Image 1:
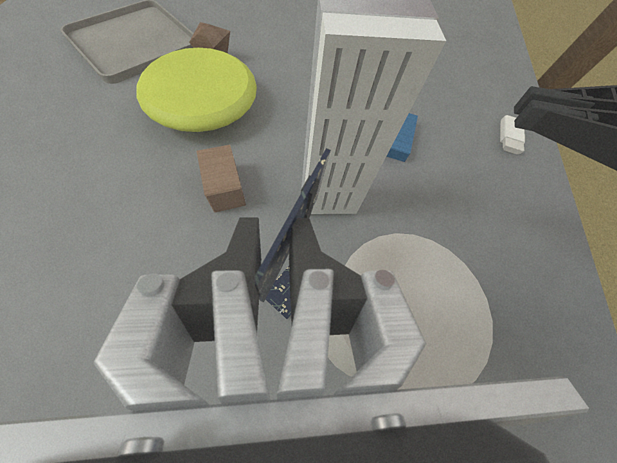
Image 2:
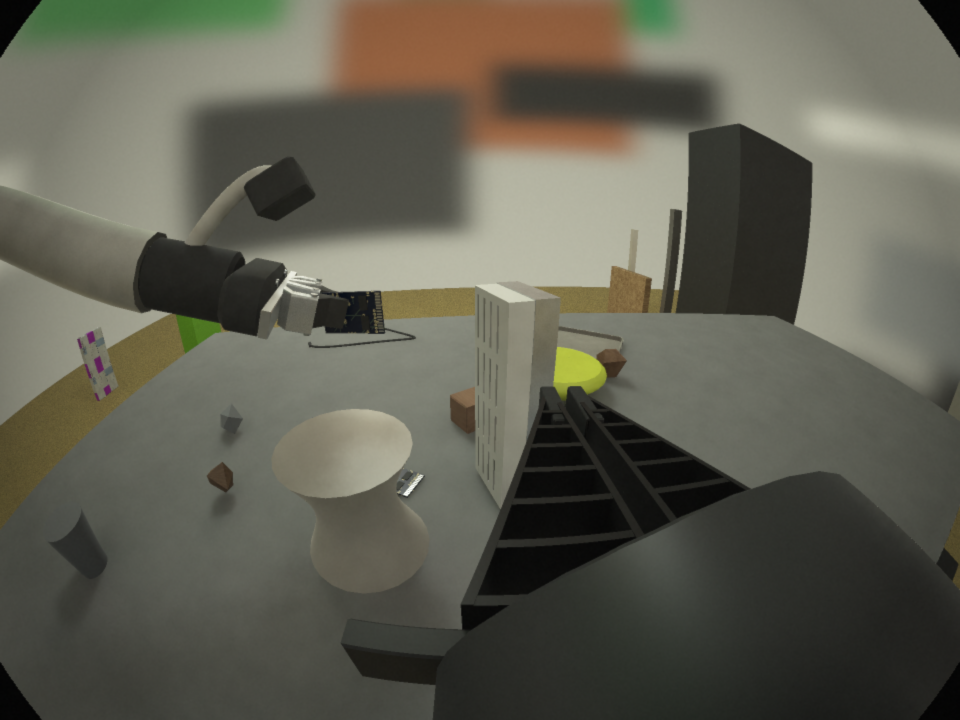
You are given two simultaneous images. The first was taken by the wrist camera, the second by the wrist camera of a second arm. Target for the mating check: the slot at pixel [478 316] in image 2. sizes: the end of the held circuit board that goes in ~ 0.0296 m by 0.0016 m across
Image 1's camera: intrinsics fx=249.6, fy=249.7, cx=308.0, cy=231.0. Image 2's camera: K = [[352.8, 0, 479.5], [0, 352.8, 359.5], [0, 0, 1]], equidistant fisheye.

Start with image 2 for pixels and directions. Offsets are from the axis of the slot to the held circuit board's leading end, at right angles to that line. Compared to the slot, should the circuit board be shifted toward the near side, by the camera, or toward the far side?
Toward the near side, 9.3 mm.
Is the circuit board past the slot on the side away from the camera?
Yes
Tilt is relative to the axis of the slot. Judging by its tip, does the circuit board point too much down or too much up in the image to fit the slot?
down
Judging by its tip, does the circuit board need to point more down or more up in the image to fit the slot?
up
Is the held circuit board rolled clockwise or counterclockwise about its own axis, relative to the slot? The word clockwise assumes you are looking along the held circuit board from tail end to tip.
clockwise
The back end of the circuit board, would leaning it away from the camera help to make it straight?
No
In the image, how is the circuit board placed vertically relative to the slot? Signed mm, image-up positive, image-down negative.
+9.8 mm
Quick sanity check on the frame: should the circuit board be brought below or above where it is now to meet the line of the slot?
Below
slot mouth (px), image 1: (333, 81)
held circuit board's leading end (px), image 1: (321, 176)
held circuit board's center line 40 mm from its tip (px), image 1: (268, 275)
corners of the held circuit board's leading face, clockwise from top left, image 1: (326, 147), (331, 149), (317, 198), (313, 197)
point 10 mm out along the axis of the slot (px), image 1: (335, 95)
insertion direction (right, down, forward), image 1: [-0.05, -0.91, 0.41]
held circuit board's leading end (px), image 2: (382, 312)
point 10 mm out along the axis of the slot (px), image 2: (464, 318)
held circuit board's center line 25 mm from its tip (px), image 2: (349, 312)
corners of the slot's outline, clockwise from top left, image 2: (477, 294), (479, 294), (479, 338), (477, 337)
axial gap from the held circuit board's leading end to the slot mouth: 62.8 mm
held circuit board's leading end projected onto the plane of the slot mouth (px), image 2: (472, 302)
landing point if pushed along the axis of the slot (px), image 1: (311, 66)
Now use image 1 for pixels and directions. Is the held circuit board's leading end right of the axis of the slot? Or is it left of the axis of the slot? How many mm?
left, 9.7 mm
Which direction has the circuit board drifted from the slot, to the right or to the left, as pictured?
It has drifted to the left.
